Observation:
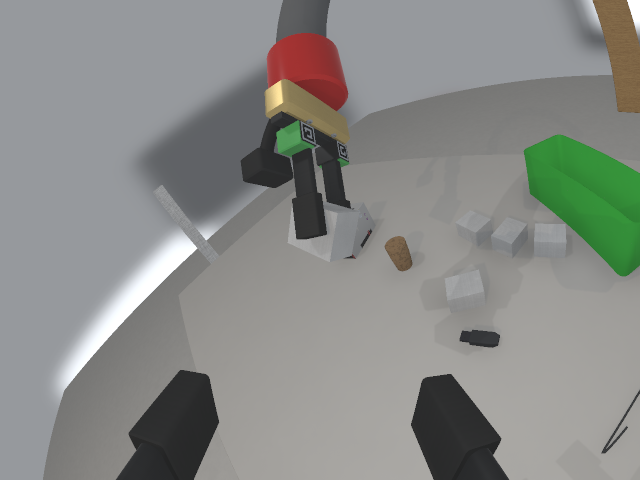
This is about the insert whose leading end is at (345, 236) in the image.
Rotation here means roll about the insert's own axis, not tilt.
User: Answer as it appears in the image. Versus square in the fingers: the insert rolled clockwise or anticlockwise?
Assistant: anticlockwise
